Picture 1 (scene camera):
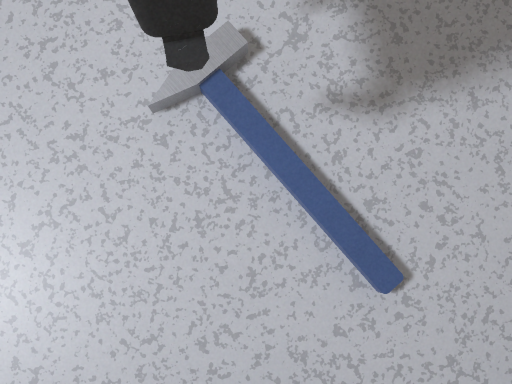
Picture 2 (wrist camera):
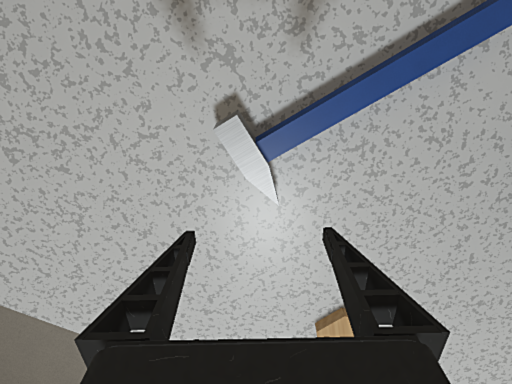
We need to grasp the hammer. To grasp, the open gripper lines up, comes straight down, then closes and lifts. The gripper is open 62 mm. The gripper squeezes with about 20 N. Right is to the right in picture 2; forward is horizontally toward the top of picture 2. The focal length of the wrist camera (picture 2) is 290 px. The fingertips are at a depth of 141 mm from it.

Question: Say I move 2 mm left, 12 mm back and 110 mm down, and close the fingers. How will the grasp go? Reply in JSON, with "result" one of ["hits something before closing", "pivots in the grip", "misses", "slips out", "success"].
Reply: {"result": "success"}
